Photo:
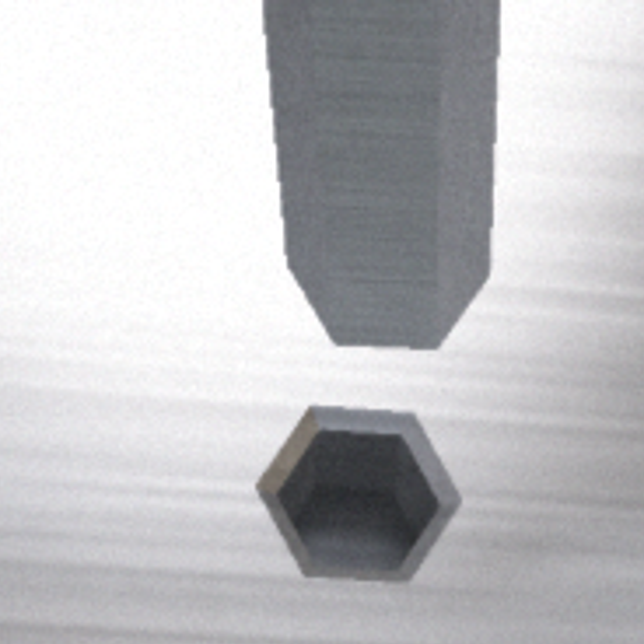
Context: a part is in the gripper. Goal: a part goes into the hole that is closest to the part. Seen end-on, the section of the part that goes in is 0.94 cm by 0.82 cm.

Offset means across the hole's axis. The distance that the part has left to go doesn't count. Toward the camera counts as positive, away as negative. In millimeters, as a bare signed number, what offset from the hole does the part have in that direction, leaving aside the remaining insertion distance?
0.7
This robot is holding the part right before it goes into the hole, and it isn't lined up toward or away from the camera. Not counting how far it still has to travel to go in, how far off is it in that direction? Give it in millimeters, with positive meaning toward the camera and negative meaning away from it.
+0.7 mm
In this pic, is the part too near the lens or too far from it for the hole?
Too near
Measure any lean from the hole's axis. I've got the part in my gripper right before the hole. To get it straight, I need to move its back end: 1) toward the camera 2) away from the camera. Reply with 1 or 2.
1
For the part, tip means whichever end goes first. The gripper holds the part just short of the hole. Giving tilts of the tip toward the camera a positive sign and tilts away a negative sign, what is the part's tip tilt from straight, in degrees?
+9°
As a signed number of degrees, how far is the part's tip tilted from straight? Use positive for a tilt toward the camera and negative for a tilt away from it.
+9°
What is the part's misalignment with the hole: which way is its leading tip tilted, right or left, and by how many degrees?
Right, 5 degrees
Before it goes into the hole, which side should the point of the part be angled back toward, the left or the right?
It should be angled back toward the left.
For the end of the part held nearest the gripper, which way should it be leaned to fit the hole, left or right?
right
